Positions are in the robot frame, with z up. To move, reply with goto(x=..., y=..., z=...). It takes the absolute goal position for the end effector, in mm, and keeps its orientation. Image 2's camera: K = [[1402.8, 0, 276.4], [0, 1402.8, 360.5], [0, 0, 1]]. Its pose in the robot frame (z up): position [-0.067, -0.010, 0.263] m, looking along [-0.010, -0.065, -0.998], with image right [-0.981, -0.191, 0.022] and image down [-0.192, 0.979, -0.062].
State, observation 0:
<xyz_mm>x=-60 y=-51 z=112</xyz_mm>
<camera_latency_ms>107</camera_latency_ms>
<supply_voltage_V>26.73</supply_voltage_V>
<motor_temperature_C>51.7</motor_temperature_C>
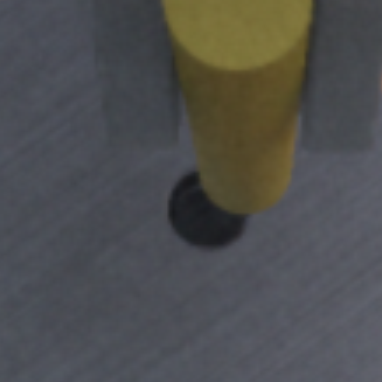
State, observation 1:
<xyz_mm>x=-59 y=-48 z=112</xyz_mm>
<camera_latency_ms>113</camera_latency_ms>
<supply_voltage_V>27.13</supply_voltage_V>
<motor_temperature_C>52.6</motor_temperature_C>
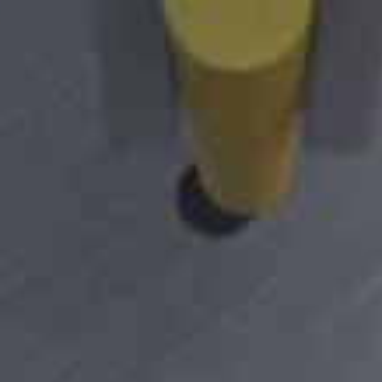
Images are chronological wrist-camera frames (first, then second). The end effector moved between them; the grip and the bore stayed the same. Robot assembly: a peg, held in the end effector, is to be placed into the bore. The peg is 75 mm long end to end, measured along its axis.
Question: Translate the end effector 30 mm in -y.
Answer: goto(x=-59, y=-78, z=112)

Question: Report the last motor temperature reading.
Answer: 52.6 C
